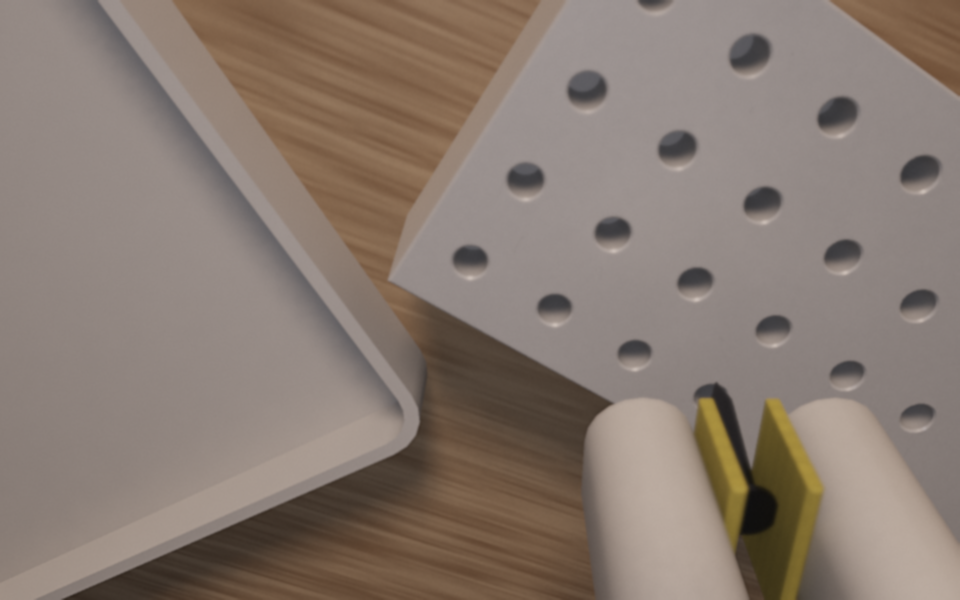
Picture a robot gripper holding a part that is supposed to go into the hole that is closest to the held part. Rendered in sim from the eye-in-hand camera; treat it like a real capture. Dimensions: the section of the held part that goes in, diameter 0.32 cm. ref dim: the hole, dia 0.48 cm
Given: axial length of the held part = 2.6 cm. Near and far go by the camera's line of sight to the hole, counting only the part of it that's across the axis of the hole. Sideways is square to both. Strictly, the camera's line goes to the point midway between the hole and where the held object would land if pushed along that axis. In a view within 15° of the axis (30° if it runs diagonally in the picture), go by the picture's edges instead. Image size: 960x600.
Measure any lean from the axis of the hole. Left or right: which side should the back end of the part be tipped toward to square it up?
Right
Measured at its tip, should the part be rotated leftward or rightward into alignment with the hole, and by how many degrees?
Leftward, 3°
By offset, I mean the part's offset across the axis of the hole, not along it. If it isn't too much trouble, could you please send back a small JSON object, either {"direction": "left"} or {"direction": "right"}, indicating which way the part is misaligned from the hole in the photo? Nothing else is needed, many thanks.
{"direction": "right"}
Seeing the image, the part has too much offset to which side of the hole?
The right
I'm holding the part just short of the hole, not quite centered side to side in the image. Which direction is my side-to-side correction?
Leftward.
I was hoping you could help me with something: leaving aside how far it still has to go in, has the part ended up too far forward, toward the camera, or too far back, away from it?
forward
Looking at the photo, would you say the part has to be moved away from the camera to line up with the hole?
Yes
